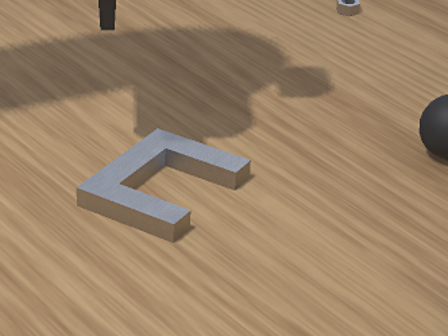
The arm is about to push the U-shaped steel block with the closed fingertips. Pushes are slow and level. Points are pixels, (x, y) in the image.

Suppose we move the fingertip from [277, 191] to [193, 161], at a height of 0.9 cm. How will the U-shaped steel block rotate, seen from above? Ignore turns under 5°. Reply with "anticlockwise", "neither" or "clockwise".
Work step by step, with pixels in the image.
In the image, it goes mostly left.
The center of mass is at [155, 179].
The push's line passes above the center of mass.
Pushing left, above the center of mass, turns it counterclockwise.
Answer: anticlockwise
